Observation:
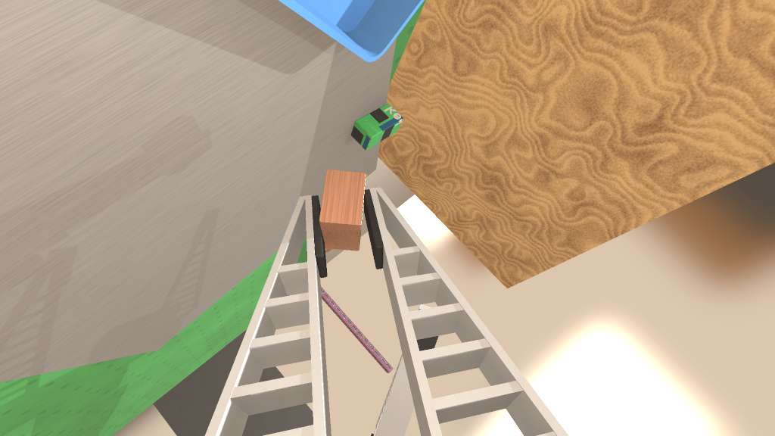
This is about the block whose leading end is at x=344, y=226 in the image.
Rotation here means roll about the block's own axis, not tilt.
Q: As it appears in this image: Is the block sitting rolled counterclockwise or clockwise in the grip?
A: Clockwise
